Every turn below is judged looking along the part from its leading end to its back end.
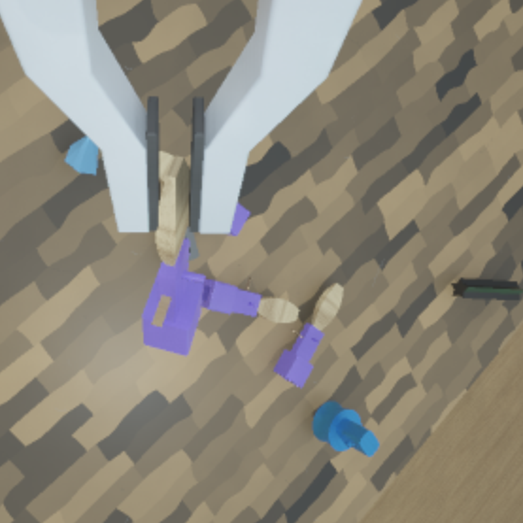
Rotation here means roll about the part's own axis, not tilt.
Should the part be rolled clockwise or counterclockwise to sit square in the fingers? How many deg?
Clockwise, 16°
